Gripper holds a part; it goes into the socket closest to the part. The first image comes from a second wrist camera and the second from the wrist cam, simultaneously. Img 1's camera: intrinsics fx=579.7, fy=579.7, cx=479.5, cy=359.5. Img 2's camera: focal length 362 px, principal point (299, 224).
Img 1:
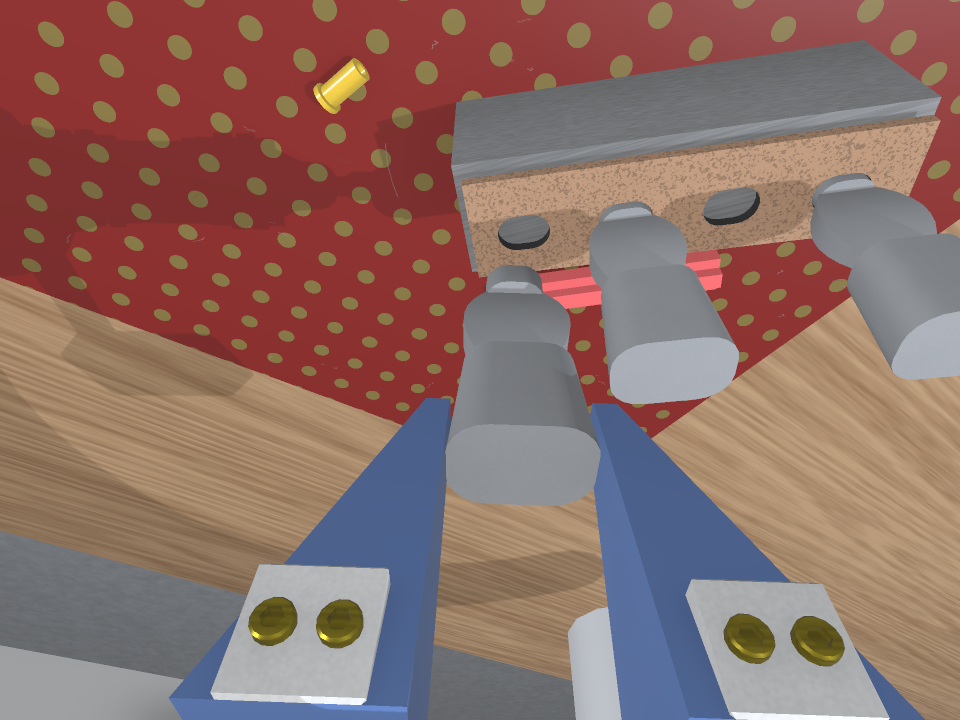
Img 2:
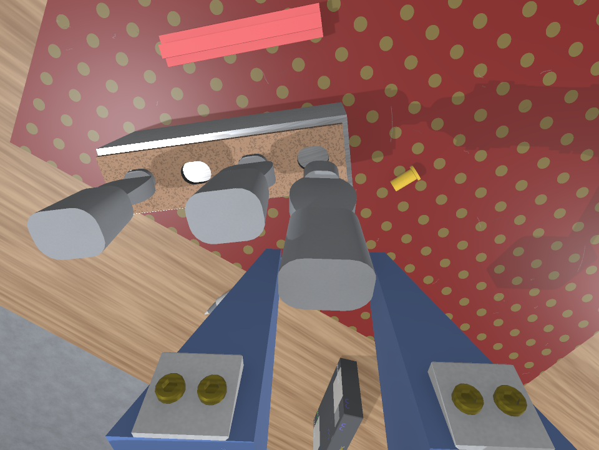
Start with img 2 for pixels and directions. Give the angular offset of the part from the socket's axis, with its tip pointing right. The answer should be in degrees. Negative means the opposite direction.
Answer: -1
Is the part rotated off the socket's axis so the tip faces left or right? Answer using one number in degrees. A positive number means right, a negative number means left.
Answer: -1
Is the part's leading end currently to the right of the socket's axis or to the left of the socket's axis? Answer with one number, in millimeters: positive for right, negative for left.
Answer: +4.3
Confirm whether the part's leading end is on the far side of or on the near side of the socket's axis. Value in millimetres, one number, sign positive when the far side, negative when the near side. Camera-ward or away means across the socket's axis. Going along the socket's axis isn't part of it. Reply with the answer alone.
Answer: -0.6
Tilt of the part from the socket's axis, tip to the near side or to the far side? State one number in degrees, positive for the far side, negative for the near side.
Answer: -10
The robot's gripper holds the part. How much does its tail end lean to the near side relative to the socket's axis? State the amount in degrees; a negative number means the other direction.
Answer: -10
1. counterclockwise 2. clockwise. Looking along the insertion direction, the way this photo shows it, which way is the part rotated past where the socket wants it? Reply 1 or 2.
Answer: 2
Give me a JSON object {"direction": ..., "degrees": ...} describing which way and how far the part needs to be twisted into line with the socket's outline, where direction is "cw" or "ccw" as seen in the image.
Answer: {"direction": "ccw", "degrees": 10}
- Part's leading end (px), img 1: (513, 282)
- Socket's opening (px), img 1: (523, 233)
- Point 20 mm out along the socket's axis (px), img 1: (526, 268)
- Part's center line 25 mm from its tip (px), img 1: (515, 326)
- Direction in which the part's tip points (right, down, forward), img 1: [0.03, -0.59, 0.81]
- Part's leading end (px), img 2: (321, 171)
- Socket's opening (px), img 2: (312, 158)
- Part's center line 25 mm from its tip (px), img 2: (322, 198)
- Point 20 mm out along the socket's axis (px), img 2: (312, 169)
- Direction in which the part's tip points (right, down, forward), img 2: [0.03, -0.59, 0.81]
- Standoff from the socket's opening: 26.4 mm
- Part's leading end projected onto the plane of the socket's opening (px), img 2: (320, 157)
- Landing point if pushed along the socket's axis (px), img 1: (511, 234)
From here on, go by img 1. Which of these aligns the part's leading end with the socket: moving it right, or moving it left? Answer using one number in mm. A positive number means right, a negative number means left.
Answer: +4.4
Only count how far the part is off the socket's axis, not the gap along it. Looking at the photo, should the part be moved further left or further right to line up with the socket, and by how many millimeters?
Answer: Further right, 4.4 mm
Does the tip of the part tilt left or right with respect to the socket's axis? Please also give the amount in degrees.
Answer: 0 degrees
